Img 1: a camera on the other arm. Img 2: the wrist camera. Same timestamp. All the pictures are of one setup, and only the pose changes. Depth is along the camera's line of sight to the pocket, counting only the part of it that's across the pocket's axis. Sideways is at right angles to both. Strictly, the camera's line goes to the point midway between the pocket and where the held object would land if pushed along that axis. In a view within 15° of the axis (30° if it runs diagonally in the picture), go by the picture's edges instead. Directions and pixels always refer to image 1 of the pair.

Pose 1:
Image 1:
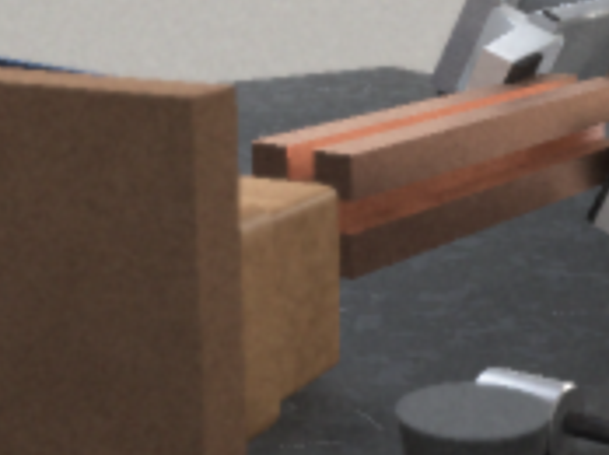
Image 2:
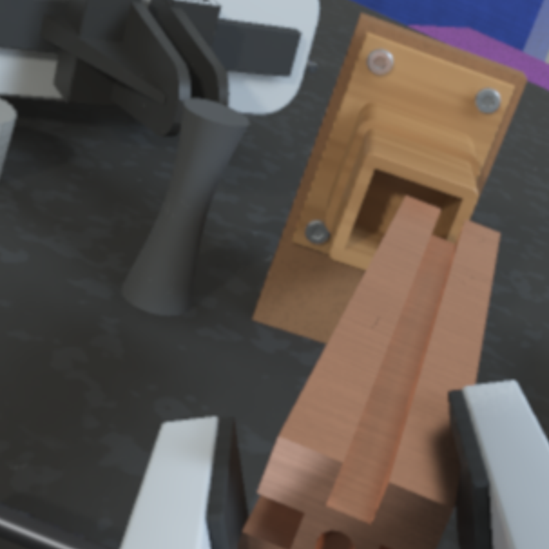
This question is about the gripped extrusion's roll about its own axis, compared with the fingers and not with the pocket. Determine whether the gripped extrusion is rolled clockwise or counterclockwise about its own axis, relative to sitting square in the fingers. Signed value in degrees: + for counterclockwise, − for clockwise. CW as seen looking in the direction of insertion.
-25

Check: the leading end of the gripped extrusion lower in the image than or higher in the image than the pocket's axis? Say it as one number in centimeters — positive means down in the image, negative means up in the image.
-0.5

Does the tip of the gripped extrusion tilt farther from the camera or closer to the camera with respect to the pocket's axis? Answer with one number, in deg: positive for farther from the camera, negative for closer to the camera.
9
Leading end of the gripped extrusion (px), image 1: [301, 209]
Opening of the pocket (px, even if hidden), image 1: [258, 267]
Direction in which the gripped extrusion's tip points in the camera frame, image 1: [-0.57, 0.21, -0.80]

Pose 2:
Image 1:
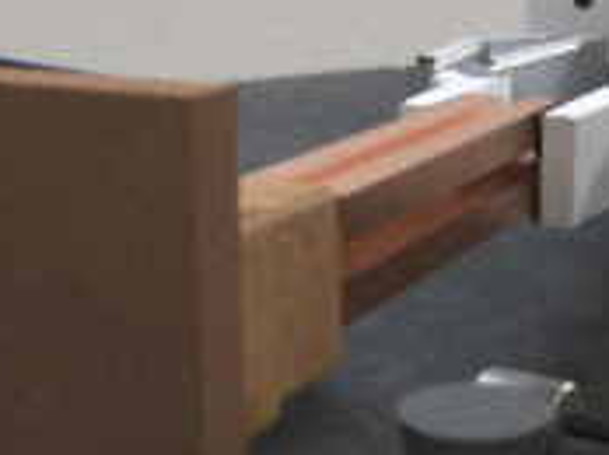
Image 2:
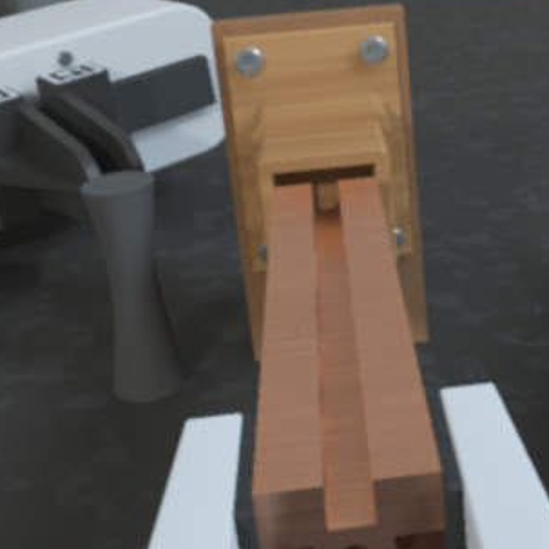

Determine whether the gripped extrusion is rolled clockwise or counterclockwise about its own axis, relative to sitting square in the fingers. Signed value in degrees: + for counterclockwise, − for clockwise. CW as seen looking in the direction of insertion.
0

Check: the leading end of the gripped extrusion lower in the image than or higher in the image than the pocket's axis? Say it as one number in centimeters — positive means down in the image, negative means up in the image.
0.0

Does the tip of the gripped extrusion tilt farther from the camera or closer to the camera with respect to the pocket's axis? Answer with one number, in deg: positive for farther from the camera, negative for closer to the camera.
0
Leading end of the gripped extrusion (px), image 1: [283, 255]
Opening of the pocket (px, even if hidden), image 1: [258, 267]
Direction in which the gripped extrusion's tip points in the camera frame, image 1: [-0.42, 0.23, -0.88]

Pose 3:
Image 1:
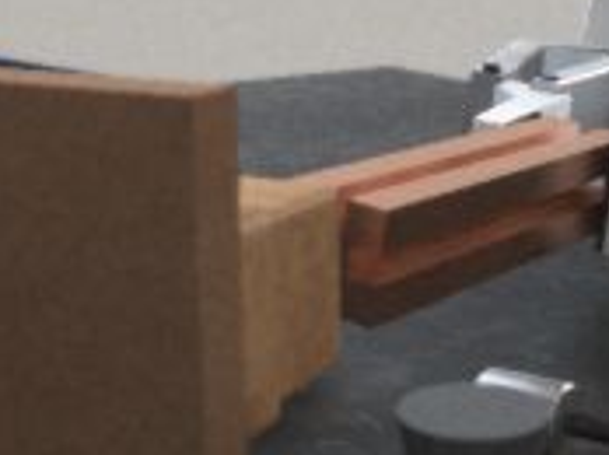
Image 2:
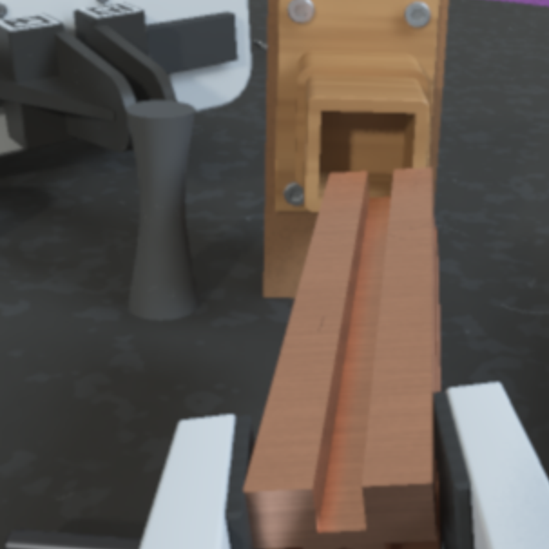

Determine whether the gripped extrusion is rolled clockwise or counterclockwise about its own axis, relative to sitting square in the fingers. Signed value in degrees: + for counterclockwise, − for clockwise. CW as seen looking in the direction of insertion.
0

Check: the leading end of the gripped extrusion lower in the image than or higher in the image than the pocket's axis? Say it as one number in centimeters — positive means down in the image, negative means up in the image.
0.3

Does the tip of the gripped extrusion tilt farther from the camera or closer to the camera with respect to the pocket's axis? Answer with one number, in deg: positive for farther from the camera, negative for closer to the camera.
5
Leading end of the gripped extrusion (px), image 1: [327, 254]
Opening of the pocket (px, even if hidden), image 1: [258, 267]
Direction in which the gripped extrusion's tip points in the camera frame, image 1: [-0.53, 0.18, -0.83]

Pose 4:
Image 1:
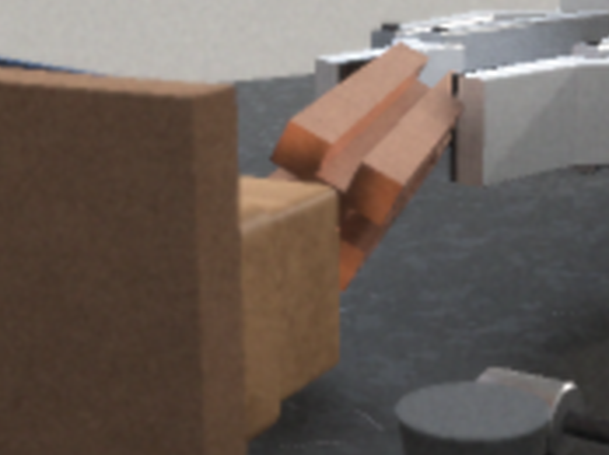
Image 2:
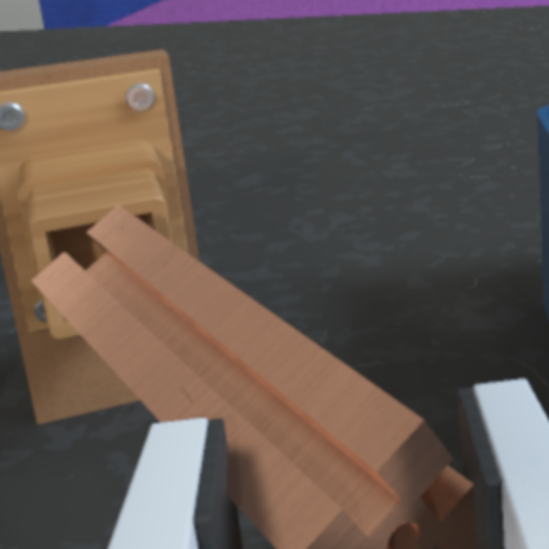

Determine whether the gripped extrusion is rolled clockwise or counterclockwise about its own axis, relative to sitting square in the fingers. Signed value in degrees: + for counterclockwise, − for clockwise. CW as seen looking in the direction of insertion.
29

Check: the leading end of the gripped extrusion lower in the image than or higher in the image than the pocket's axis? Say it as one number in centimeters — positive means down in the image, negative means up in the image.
-0.5

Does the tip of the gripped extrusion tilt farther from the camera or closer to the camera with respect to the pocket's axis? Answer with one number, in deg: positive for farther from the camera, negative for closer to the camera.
-13
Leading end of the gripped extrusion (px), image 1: [317, 207]
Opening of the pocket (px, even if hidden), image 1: [258, 267]
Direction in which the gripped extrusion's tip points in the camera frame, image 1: [-0.17, 0.26, -0.95]

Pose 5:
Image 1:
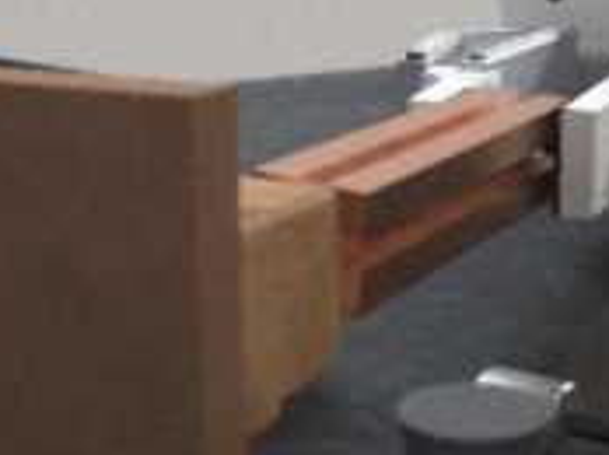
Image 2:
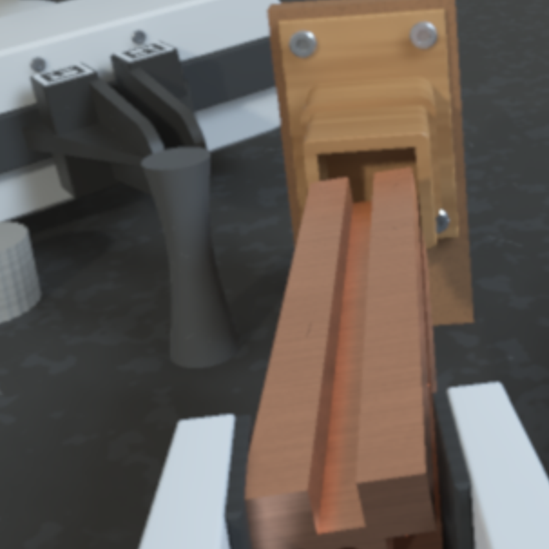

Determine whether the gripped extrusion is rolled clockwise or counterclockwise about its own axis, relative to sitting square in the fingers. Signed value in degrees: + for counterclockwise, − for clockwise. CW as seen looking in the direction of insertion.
5

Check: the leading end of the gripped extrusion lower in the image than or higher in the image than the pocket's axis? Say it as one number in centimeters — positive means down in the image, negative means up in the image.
0.0

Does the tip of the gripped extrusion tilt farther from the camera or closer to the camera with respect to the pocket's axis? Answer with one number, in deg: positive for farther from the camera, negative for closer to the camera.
0
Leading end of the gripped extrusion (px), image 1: [304, 244]
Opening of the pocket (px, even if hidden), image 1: [258, 267]
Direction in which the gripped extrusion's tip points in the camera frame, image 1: [-0.42, 0.23, -0.88]

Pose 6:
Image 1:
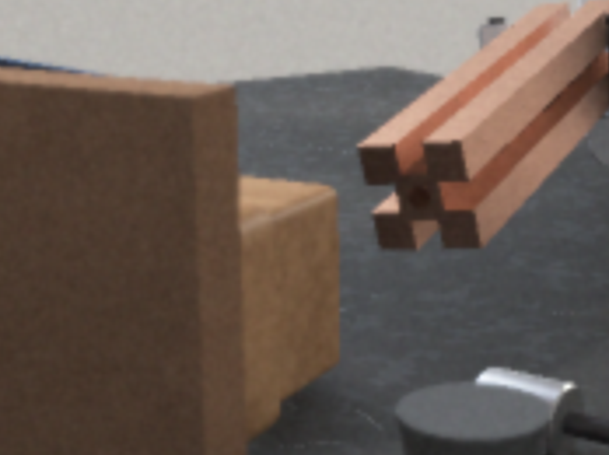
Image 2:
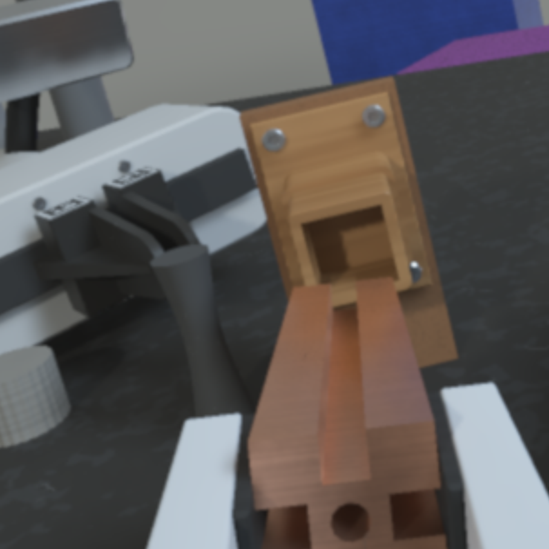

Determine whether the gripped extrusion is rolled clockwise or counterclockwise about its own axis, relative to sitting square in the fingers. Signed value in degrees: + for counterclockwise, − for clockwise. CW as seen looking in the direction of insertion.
0

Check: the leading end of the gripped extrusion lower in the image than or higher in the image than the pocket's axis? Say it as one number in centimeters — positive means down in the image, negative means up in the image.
0.1

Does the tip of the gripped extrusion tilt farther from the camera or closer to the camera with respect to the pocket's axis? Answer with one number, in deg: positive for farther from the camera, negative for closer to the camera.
4
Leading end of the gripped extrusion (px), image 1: [419, 197]
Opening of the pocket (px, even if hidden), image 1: [258, 267]
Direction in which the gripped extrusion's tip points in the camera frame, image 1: [-0.40, 0.39, -0.83]
